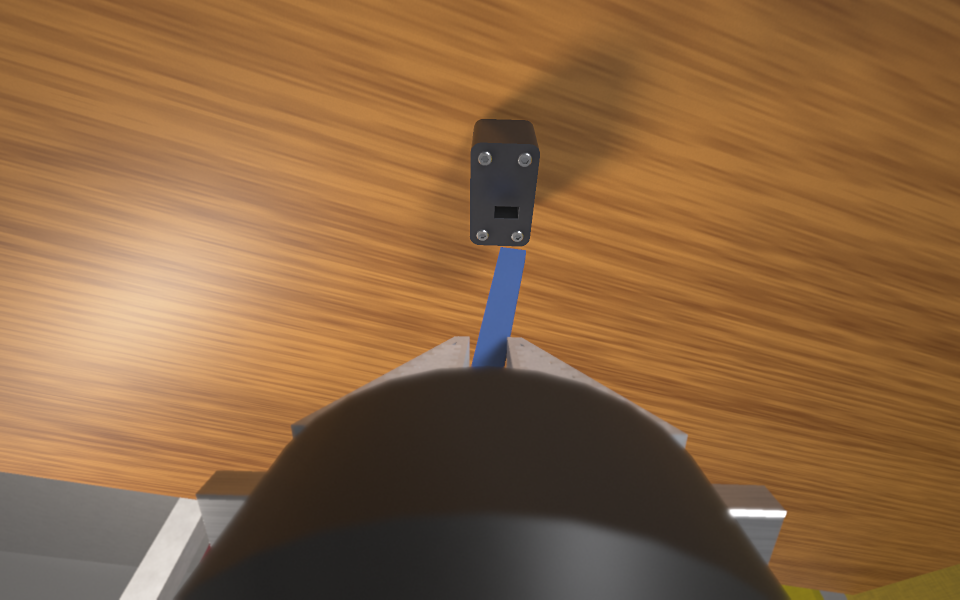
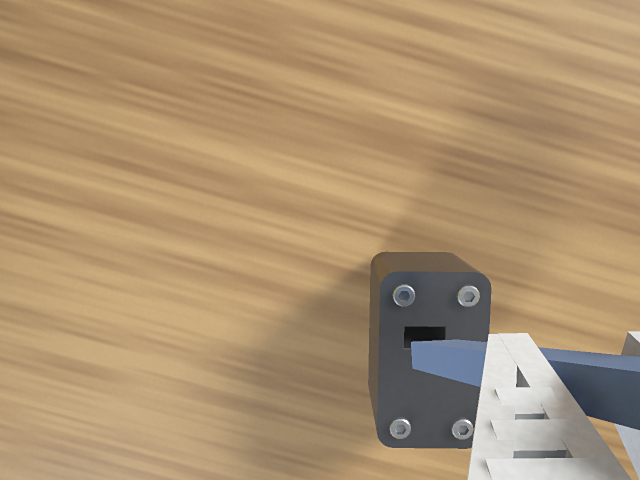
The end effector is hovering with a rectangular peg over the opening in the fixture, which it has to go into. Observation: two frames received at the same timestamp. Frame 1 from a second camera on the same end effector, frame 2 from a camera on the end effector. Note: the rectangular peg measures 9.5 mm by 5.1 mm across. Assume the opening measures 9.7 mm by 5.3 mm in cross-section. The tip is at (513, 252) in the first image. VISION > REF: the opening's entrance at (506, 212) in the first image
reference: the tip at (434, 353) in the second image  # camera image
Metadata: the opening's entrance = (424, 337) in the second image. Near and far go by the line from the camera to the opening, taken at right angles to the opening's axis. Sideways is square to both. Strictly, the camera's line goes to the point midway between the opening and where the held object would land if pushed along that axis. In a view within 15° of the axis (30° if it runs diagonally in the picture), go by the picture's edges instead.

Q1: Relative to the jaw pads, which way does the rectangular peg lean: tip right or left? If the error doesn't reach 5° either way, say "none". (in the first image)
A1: Right
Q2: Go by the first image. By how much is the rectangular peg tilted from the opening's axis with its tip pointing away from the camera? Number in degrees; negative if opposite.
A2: -14
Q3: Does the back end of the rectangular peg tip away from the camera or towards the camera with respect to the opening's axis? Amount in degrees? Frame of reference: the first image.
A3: 14° away
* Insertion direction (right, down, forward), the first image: [0.03, -0.65, 0.76]
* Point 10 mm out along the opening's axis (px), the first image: (507, 224)
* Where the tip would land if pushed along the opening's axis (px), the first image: (511, 221)
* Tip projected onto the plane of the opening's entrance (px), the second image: (415, 321)
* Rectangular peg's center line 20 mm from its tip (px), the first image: (504, 294)
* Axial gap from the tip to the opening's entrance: 23.2 mm
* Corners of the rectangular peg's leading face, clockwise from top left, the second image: (413, 344), (453, 342), (454, 362), (414, 364)
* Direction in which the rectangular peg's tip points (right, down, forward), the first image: [0.21, -0.81, 0.55]
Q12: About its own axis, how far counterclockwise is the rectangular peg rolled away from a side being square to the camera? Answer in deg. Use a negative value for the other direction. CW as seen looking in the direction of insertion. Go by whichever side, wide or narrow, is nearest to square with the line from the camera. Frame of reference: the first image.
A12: 6
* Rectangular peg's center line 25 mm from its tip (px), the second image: (492, 363)
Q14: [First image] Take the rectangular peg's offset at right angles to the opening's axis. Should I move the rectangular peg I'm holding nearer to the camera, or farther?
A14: I should move it nearer.
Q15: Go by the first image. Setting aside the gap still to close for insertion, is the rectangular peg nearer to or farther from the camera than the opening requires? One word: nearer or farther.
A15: farther
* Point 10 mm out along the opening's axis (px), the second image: (432, 351)
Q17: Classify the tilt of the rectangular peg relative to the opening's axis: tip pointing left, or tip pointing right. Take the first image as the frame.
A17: Right
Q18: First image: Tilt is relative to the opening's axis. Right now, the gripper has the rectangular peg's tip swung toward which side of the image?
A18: Right
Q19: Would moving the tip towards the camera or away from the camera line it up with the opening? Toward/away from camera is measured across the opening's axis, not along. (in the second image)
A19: Away
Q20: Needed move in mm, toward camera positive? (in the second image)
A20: -4.6 mm
